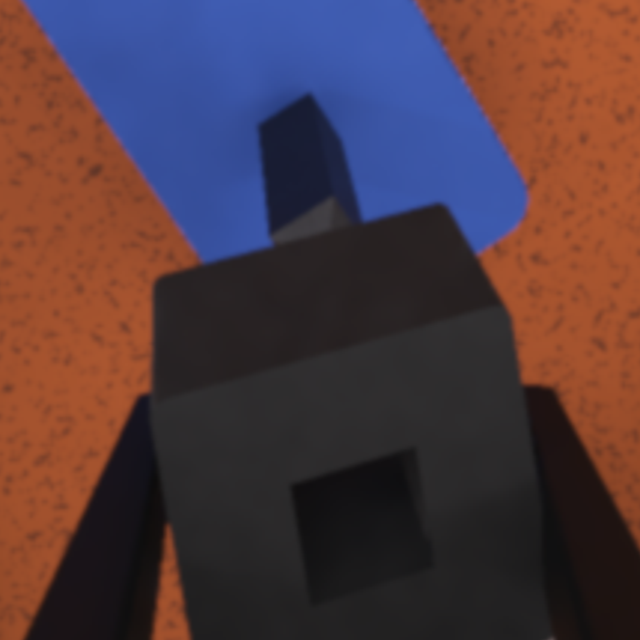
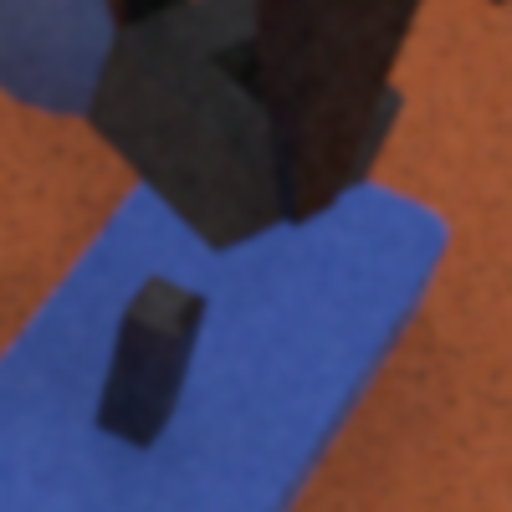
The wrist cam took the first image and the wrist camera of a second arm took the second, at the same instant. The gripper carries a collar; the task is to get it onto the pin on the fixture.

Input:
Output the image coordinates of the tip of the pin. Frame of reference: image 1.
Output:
[322, 256]
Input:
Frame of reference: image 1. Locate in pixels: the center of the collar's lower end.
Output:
[326, 380]
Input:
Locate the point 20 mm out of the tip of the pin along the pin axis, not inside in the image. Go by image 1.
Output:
[353, 424]
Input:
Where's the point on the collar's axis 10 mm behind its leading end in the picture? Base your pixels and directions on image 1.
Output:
[354, 488]
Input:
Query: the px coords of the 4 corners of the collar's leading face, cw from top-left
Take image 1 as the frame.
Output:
[148, 275], [448, 197], [492, 478], [201, 570]
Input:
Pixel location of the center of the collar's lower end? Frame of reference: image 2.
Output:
[223, 151]
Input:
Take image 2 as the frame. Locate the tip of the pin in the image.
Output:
[168, 296]
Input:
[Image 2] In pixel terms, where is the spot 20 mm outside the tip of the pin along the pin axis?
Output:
[202, 176]
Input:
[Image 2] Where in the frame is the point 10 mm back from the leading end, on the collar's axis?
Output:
[250, 87]
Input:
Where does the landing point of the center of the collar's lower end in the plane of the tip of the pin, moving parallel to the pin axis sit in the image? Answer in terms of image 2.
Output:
[188, 273]
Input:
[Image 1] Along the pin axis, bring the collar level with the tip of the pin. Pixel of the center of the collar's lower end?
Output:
[300, 218]
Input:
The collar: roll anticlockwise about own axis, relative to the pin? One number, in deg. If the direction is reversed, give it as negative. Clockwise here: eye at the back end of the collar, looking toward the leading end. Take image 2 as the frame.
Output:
-22
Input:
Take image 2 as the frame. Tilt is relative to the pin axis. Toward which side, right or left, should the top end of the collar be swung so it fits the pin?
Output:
left
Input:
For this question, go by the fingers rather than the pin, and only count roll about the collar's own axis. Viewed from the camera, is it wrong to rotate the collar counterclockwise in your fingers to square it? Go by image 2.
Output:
Yes
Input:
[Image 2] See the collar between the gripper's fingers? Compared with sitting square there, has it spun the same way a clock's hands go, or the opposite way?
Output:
It has spun the opposite way to a clock's hands, by 8°.
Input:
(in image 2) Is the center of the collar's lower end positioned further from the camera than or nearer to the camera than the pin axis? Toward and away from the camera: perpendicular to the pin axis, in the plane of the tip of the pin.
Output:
Further
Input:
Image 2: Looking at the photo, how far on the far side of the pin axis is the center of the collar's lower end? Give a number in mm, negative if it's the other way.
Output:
+4.5
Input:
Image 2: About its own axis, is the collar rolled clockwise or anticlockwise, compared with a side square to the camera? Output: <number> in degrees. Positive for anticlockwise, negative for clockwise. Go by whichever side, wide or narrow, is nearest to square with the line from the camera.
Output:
-33
